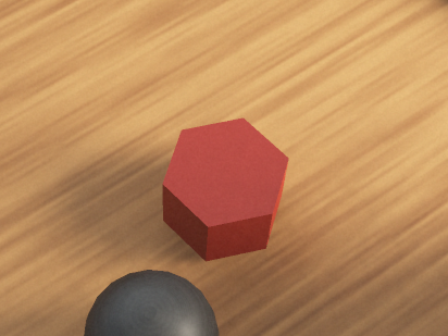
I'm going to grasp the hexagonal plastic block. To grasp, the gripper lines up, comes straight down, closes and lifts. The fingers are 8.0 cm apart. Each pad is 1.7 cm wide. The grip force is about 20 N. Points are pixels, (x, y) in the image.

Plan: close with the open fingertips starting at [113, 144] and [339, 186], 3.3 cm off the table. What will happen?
The fingers miss it, and close on air.
